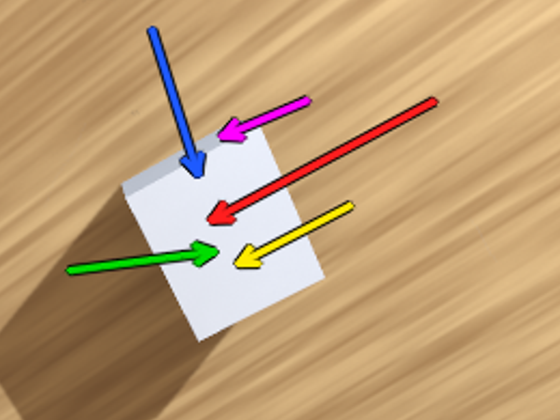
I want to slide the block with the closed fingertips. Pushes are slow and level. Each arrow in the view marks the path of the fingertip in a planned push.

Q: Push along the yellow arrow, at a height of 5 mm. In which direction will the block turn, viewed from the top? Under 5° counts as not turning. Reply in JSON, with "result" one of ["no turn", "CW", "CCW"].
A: {"result": "CW"}
